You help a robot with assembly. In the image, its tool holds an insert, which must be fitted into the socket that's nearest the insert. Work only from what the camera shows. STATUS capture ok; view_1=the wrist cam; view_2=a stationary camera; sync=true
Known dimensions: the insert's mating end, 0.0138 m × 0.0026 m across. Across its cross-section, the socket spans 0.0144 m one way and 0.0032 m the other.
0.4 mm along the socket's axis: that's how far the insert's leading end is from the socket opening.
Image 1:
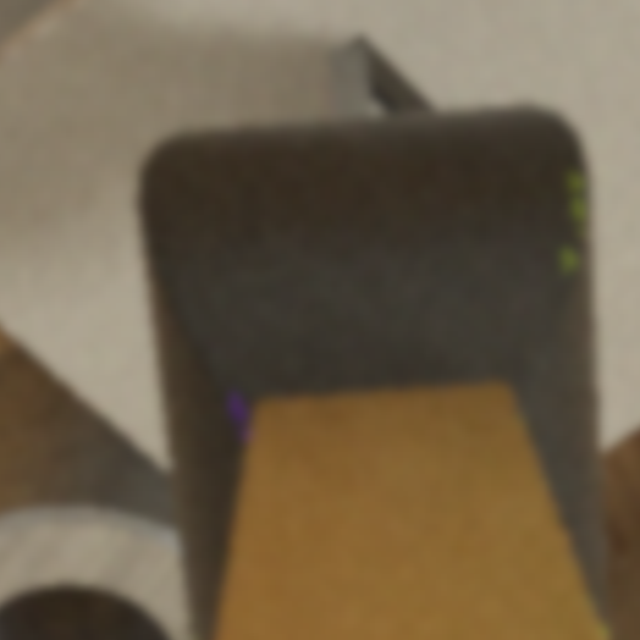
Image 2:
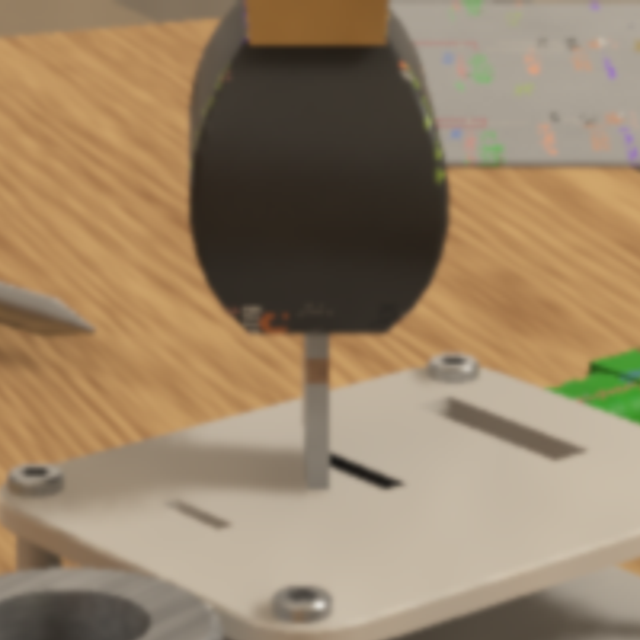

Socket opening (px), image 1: (409, 108)
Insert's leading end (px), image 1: (352, 123)
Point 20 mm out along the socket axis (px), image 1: (429, 258)
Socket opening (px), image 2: (354, 469)
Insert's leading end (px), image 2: (316, 468)
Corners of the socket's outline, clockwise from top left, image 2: (303, 455), (324, 449), (406, 483), (385, 490)
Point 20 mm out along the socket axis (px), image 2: (354, 298)
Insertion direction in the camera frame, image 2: [-0.02, 0.91, 0.42]
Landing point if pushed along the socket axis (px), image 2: (316, 472)
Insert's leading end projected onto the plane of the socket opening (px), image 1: (352, 120)

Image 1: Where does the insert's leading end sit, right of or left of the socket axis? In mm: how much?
Left, 4 mm

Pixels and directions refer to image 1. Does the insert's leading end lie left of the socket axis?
Yes

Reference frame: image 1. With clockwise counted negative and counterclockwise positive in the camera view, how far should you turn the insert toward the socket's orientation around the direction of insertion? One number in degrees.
+37.4°

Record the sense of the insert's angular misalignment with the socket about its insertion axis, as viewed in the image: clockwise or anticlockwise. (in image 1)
clockwise

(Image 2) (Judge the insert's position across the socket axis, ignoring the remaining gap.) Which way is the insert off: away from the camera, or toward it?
toward

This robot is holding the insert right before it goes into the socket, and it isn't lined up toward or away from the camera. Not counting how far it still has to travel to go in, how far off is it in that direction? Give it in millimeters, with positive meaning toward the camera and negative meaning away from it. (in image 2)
+1 mm
